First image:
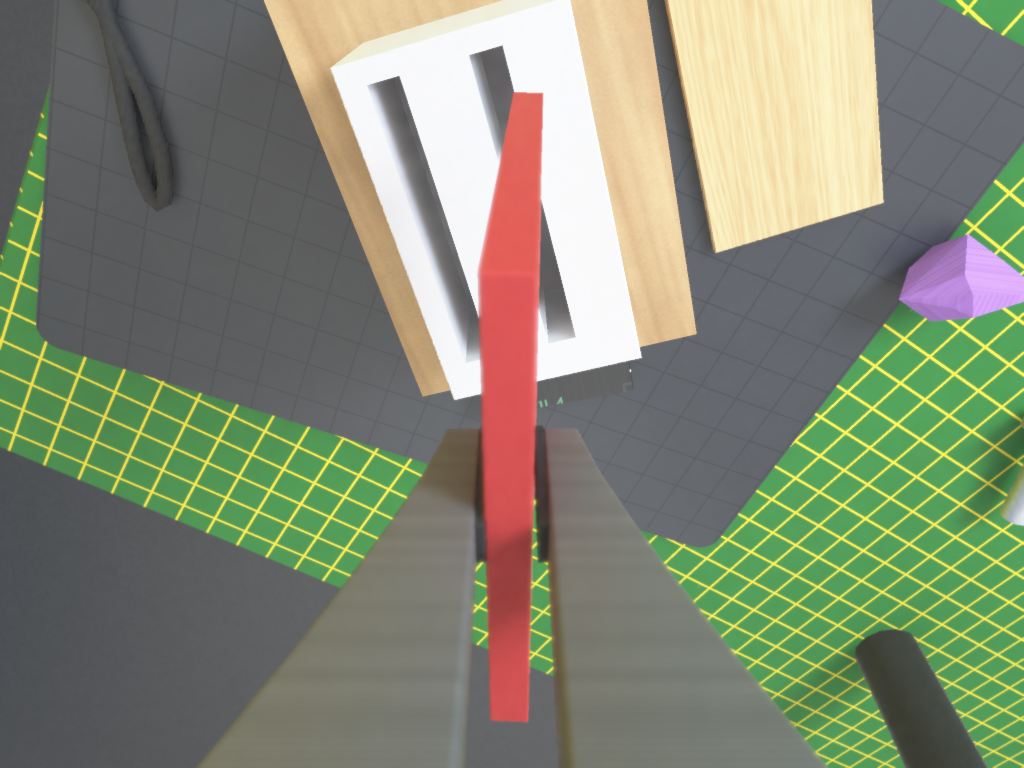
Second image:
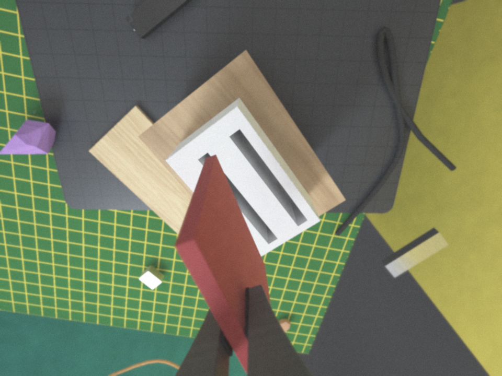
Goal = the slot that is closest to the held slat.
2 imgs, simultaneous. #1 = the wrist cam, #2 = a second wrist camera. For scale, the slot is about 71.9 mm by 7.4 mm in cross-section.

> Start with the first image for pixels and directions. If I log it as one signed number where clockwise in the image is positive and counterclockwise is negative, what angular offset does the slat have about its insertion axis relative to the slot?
15.0°

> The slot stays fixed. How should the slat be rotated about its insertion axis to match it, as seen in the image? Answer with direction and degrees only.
counterclockwise 15.0 degrees

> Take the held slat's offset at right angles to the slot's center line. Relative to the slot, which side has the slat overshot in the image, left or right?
Left

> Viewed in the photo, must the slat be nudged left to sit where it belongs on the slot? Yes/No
No

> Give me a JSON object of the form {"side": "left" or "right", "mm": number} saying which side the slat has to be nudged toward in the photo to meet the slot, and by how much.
{"side": "right", "mm": 0.9}

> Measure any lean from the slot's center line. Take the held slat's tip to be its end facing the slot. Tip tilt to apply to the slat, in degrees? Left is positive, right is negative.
+2.5°

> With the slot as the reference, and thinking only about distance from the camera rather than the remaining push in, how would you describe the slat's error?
Further from the camera than the target

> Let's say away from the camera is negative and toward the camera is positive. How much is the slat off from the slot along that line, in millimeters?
-3.8 mm

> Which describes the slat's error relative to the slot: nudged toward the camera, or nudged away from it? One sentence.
It's nudged away from the camera.
